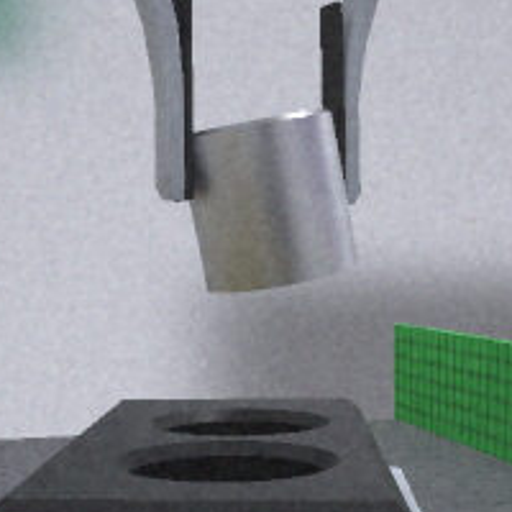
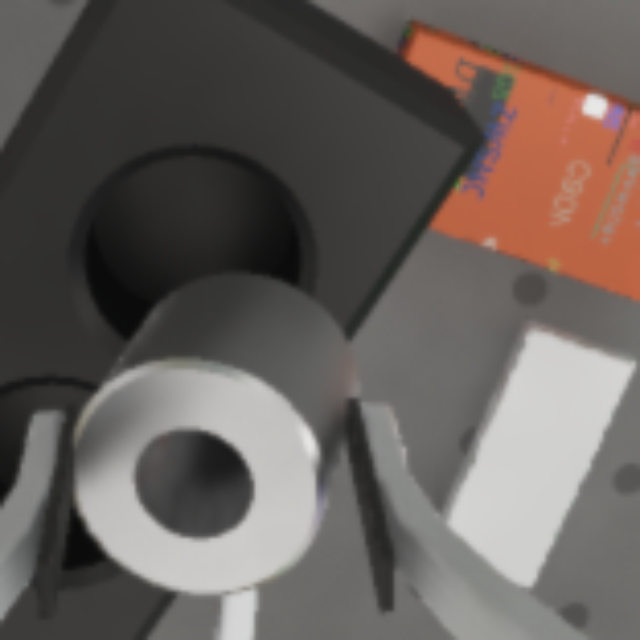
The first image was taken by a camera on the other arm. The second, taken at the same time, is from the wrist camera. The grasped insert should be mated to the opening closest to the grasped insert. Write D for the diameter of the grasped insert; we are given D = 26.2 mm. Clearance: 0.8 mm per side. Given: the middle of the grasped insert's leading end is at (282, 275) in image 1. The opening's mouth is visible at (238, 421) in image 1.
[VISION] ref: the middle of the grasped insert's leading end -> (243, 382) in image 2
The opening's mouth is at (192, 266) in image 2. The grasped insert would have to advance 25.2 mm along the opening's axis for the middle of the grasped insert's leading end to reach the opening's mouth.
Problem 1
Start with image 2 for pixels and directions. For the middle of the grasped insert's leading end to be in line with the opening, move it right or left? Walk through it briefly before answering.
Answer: Leading end at (243, 382), opening at (192, 266)
Gap along the axis ≈ 25.2 mm
Pushed straight in, it lands at (238, 308)
Its miss has a component of 44.1 px right
Scale that way ≈ 7.88 px/mm
Offset = 44.1 / 7.88 = 5.6 mm
Final answer: left
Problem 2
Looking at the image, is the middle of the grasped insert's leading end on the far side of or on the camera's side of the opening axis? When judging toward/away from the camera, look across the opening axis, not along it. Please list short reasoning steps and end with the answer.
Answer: Image 2: leading end at (243, 382), opening at (192, 266)
Image 1: leading end at (282, 275), opening at (238, 421)
Let g be the gap along the axis, d the offset away from image 2's camera, and s the offset to the right in image 2
s ≈ 5.6 mm
In image 2 it looks 13.0 mm out along the axis: 0.31 g + 0.95 d - 0.04 s = 13.0
In image 1 it looks 24.6 mm out along the axis: 0.99 g - 0.13 d + 0.08 s = 24.6
Solving: g = 25.1 mm, d = 5.7 mm
Final answer: far side
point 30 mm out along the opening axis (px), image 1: (236, 248)
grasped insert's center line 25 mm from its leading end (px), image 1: (254, 130)
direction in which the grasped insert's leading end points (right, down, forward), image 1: [0.20, 0.95, 0.24]
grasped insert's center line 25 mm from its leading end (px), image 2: (196, 478)
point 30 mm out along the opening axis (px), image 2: (192, 351)
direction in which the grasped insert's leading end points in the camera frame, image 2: [0.22, -0.37, 0.90]
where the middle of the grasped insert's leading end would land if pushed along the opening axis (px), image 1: (283, 422)
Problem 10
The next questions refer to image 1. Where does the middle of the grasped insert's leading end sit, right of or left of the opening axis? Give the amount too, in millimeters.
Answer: right, 7.8 mm
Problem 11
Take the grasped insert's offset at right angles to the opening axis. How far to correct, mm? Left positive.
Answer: 7.8 mm
